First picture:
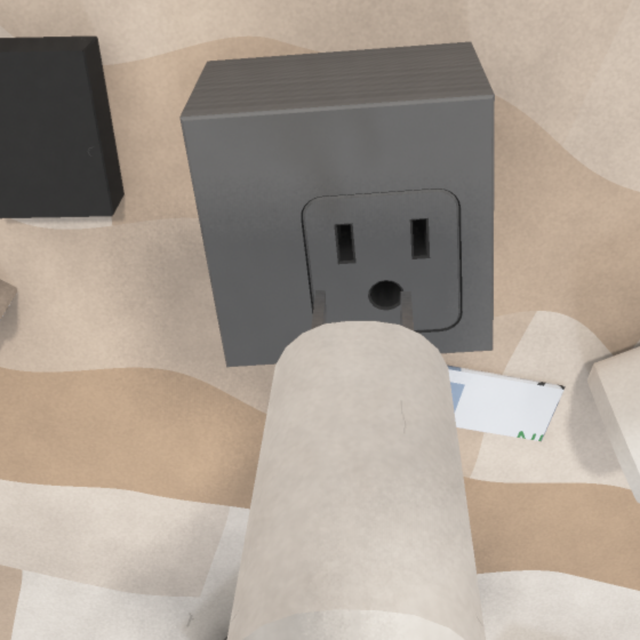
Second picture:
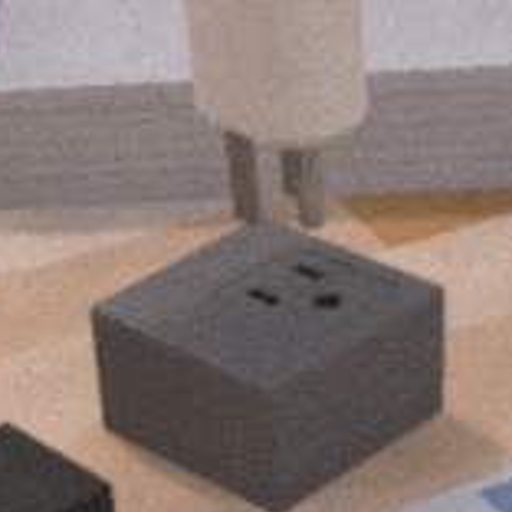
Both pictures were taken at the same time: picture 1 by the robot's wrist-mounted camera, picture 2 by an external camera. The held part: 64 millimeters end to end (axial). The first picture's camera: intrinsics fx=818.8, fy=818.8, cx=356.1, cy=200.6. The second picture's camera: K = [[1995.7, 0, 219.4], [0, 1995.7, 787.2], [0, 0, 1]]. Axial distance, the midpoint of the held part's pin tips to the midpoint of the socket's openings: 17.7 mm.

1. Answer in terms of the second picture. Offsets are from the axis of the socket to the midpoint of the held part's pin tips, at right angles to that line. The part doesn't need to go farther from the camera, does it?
Yes, it does.
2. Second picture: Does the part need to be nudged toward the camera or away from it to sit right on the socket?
Away from it
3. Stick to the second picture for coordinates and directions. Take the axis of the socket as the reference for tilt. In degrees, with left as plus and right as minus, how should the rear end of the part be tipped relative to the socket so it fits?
-2.9°
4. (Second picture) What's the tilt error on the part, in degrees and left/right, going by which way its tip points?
2.9° right
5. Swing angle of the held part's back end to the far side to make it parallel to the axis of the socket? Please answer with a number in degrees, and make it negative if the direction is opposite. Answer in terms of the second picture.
-1.1
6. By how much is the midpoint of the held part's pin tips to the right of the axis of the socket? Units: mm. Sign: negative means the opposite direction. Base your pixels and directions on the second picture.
-2.1
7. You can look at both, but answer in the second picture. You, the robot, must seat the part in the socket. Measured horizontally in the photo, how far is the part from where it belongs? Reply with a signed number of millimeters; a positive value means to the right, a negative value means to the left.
-2.1 mm
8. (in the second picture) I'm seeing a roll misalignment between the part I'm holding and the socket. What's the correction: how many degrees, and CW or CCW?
4.2° CCW
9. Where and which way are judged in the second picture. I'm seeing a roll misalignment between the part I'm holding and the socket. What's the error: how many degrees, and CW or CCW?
4.2° CW
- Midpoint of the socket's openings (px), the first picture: x=384, y=267
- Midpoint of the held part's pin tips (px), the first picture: x=363, y=335
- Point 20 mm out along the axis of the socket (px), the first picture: x=389, y=338
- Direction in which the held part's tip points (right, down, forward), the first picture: [0.02, -0.42, 0.91]
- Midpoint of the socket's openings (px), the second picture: x=305, y=291
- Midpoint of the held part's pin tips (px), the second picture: x=291, y=217
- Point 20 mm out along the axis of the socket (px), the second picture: x=301, y=196
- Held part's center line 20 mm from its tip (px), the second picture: x=281, y=115
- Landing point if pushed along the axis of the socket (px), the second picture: x=294, y=301
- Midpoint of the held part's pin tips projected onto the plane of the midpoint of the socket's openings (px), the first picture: x=361, y=273
